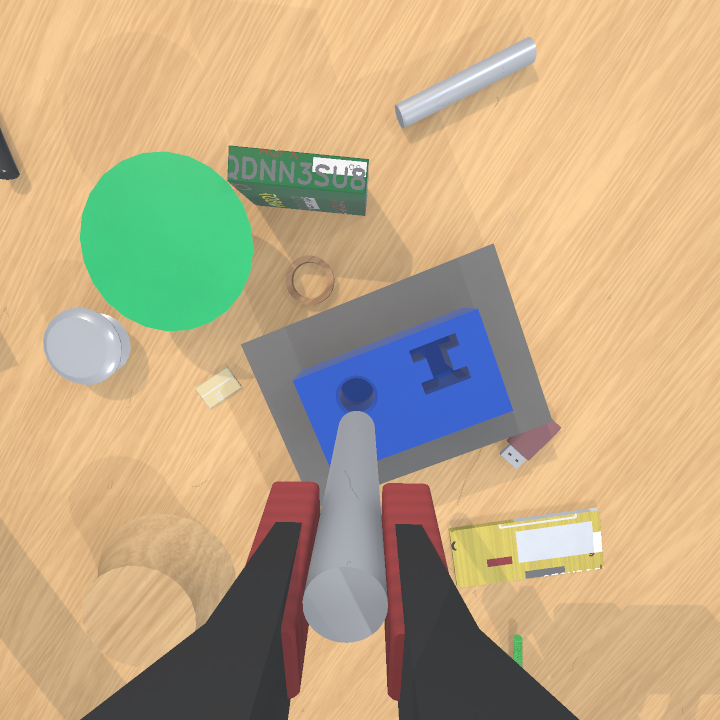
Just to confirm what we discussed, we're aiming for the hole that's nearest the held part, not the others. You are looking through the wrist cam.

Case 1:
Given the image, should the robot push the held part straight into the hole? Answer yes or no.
Yes. It's lined up and straight, so guide it straight in.
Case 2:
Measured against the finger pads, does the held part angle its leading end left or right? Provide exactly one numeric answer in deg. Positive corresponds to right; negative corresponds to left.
0
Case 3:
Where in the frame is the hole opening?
[356, 396]
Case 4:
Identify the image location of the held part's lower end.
[356, 428]
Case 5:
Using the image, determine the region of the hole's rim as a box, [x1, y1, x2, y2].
[338, 378, 374, 413]
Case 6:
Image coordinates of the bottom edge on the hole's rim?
[356, 413]
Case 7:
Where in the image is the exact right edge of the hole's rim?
[374, 396]
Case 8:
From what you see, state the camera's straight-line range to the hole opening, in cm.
17.3 cm
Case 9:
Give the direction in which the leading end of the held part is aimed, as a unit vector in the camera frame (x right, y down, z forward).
[0.01, -0.16, 0.99]
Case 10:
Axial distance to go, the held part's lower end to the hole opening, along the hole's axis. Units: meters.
Hard to tell when looking along the axis: roughly 0.0290 to 0.0470 m. A side view would help.
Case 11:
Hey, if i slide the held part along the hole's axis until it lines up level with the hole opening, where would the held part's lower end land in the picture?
[358, 396]
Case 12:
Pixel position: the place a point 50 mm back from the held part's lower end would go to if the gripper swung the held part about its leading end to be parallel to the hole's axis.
[351, 508]
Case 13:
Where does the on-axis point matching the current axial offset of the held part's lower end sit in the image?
[354, 428]
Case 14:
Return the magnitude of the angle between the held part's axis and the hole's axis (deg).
0 degrees
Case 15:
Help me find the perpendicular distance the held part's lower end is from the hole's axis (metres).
0.0008 m
